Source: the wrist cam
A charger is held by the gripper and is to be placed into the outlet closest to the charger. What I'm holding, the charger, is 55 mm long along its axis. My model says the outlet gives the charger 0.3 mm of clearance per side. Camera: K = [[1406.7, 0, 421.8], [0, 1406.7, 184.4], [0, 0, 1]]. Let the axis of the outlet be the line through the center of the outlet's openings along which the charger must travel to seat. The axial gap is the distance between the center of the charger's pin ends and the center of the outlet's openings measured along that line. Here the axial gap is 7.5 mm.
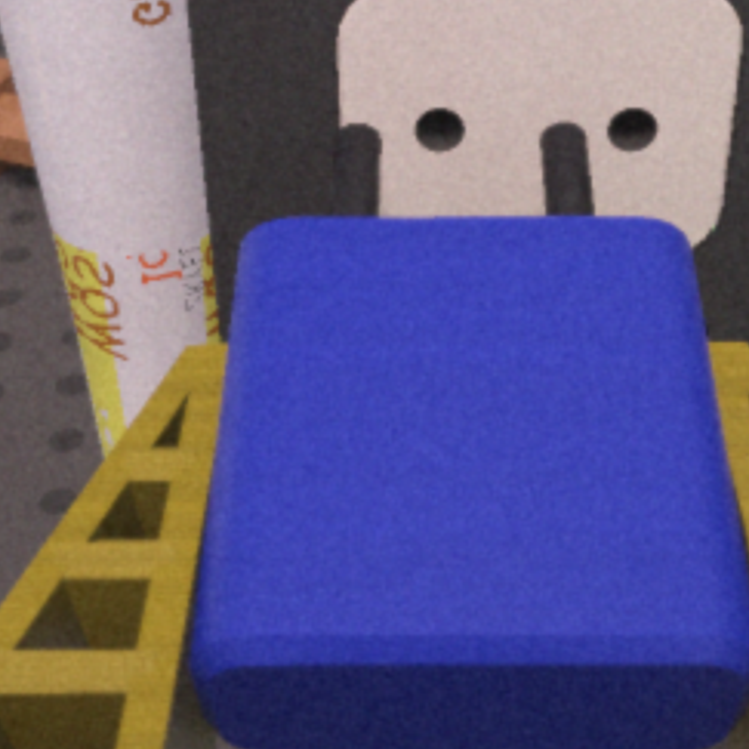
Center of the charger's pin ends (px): (460, 135)
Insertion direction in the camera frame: [0.01, -0.51, 0.86]
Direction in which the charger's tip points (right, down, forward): [0.00, -0.72, 0.69]
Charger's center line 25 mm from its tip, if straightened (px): (465, 290)
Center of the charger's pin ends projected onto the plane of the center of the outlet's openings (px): (459, 98)

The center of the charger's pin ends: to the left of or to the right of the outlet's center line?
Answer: Left

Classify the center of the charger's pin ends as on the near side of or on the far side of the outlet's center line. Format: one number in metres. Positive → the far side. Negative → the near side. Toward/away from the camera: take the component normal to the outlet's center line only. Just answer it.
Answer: -0.0042

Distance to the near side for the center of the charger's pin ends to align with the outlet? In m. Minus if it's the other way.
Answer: -0.0042

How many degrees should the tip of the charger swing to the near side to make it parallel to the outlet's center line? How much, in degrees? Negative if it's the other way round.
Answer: -15

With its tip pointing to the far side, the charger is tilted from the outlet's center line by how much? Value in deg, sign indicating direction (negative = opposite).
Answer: -15

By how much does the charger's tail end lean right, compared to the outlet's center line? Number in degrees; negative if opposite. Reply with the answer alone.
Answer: -1
